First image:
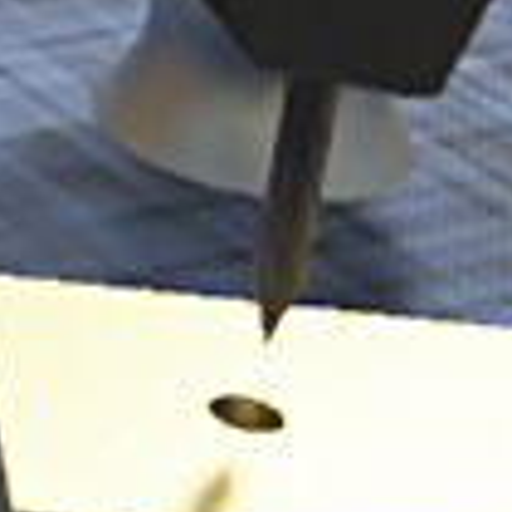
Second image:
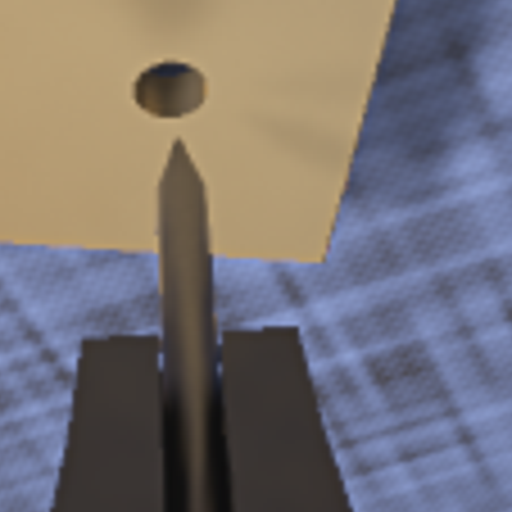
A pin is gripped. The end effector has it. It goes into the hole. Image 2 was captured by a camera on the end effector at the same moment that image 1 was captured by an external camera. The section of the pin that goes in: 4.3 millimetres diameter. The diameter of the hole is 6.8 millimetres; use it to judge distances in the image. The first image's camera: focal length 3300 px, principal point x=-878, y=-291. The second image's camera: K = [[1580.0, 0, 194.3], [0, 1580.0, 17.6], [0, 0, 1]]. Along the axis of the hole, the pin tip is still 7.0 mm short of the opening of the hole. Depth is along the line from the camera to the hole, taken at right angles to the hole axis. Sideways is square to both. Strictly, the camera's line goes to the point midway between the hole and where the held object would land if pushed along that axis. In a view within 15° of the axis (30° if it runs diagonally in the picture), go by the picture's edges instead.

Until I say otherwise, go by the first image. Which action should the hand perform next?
It's lined up and straight, so slide it straight in.
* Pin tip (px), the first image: x=265, y=345
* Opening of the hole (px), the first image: x=246, y=413
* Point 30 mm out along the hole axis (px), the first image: x=304, y=97
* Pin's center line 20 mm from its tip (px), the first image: x=304, y=132
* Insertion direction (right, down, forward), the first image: [-0.04, 0.93, 0.35]
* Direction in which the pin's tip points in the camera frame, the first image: [-0.04, 0.93, 0.35]
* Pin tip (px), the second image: x=178, y=139
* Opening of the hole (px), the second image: x=170, y=90
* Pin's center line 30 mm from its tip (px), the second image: x=194, y=421
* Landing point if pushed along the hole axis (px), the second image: x=175, y=87
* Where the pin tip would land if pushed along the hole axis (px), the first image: x=252, y=416
